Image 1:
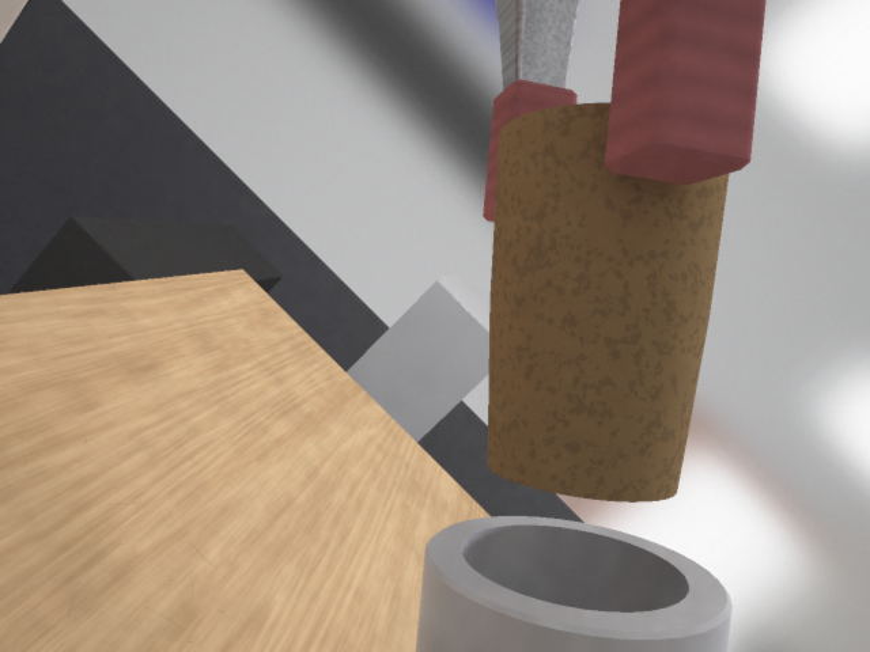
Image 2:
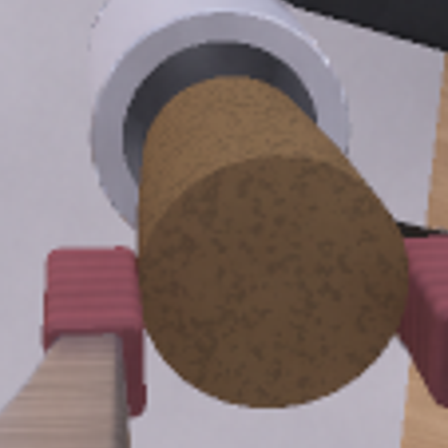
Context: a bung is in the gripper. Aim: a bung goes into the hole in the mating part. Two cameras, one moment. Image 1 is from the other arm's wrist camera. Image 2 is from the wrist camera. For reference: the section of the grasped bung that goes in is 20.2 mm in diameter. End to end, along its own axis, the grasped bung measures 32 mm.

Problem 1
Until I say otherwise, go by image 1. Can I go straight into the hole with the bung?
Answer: Yes. It's lined up and straight, so push it straight in.
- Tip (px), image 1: [579, 475]
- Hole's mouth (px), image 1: [571, 561]
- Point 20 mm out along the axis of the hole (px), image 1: [590, 353]
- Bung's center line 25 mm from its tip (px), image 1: [604, 215]
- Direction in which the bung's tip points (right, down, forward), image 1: [-0.09, 1.00, 0.00]
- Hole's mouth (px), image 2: [220, 137]
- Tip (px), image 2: [229, 160]
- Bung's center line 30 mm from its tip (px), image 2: [270, 275]
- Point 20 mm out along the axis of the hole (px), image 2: [243, 199]
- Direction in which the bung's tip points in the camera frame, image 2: [-0.03, -0.26, 0.97]
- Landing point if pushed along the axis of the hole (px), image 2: [220, 137]
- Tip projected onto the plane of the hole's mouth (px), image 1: [571, 561]
